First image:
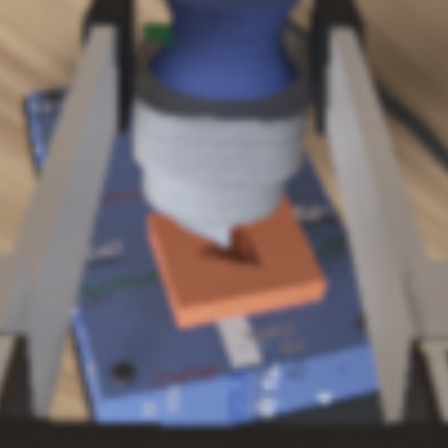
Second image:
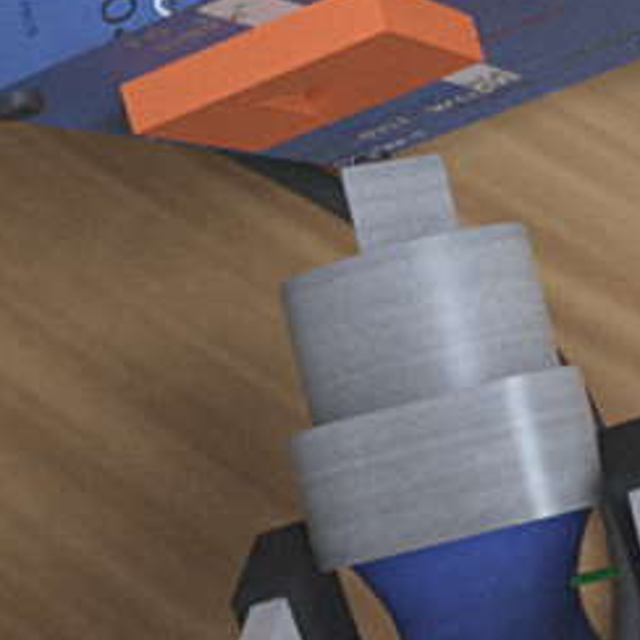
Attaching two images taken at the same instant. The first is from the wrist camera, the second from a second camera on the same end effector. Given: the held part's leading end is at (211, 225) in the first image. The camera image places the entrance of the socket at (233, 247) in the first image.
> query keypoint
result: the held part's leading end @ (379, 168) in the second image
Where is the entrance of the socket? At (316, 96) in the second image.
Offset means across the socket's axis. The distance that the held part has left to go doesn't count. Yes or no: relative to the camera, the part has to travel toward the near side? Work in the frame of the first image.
No
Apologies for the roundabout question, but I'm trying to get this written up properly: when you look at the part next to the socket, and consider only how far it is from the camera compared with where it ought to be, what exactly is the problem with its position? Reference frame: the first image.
It's too close to the camera
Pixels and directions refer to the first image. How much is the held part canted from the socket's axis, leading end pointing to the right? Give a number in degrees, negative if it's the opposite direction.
-3
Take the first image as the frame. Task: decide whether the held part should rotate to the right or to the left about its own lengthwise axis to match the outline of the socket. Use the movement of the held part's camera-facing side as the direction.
right
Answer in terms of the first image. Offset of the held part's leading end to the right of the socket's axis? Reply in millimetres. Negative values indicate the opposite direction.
-4.5
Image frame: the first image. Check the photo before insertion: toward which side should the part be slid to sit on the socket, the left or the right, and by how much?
The right, 4.5 mm
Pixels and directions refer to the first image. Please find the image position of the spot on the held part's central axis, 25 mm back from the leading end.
(218, 127)
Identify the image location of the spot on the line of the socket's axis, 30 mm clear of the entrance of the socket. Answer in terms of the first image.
(236, 132)
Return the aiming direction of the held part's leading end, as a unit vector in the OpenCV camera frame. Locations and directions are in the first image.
[-0.06, 0.84, 0.54]
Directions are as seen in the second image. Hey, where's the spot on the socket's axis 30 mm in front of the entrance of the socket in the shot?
(400, 373)
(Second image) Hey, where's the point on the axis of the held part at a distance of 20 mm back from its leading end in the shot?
(426, 360)
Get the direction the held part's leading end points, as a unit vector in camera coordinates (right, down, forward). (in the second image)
[-0.24, -0.97, 0.04]
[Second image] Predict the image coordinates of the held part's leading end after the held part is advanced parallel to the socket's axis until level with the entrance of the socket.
(351, 75)
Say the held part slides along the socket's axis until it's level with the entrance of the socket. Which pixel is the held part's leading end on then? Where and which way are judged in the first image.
(210, 261)
